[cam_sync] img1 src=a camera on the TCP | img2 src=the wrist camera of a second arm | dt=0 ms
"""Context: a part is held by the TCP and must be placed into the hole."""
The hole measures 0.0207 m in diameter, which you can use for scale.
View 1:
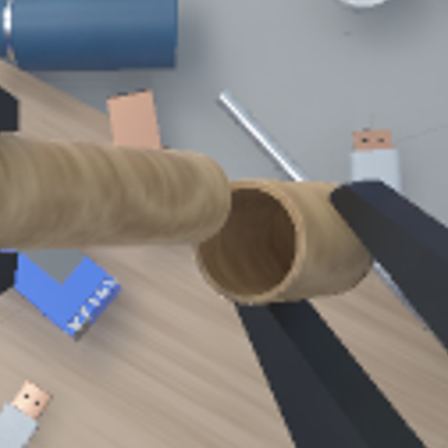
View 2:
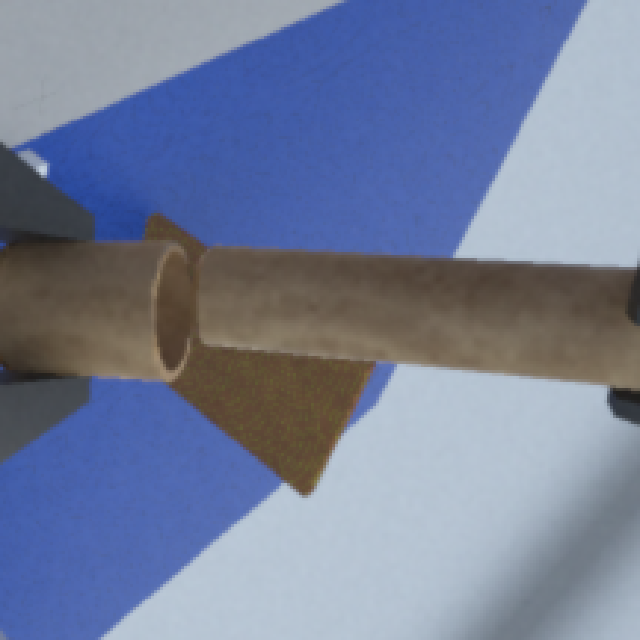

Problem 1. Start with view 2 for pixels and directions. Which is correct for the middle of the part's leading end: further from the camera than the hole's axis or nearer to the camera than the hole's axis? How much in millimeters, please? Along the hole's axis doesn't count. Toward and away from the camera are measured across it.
13.3 mm further
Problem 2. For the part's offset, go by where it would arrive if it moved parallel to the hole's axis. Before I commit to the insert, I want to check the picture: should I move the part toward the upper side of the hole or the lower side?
Move it toward the lower side in the picture.
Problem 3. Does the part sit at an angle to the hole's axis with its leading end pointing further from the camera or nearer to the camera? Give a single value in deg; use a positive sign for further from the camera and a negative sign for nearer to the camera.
+2
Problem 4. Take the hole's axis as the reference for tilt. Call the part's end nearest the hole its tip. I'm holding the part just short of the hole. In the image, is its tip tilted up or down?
Up
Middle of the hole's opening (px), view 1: (246, 242)
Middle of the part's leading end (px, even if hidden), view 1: (193, 198)
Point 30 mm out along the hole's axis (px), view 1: (155, 245)
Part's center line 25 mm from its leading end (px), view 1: (125, 196)
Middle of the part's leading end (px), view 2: (202, 293)
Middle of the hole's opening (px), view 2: (174, 311)
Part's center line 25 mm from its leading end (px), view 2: (344, 305)
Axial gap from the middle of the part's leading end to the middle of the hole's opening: 1.1 mm
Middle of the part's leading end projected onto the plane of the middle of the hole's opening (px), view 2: (196, 293)
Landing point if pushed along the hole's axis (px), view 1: (196, 198)
